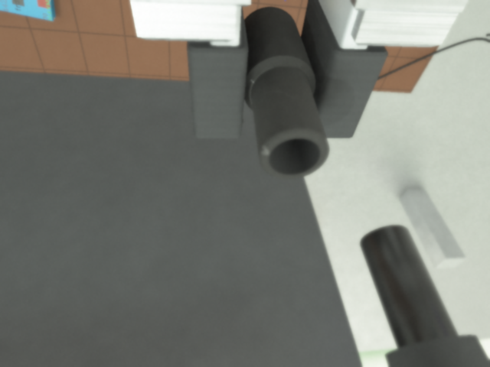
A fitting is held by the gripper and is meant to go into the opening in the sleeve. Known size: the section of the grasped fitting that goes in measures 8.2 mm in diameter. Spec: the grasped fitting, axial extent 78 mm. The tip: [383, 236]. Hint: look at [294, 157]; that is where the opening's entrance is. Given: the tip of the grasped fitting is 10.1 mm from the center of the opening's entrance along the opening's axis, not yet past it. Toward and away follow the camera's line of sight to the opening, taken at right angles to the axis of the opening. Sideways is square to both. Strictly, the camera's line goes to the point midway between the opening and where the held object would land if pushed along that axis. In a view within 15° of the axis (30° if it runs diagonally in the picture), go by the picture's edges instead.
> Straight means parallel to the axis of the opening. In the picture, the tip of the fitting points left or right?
left
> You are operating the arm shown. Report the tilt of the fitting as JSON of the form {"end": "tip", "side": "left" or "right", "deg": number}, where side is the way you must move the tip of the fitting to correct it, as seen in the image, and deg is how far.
{"end": "tip", "side": "right", "deg": 2}
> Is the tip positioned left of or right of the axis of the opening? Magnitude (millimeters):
Right, 10 mm
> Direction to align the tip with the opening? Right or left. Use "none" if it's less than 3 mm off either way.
Left
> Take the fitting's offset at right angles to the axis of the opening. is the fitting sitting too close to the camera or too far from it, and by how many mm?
too far from the camera, 14 mm
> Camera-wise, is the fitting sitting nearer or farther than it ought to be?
farther
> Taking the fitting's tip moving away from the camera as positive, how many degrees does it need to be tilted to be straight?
5°
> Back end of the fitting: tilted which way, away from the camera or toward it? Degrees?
Away from the camera, 5°
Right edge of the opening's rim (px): [319, 149]
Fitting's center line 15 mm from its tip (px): [422, 330]
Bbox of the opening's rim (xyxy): [269, 138, 320, 174]
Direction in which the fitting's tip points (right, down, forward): [-0.13, -0.80, 0.59]
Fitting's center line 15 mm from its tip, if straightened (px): [418, 329]
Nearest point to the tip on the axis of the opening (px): [305, 207]
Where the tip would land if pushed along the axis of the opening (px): [365, 190]
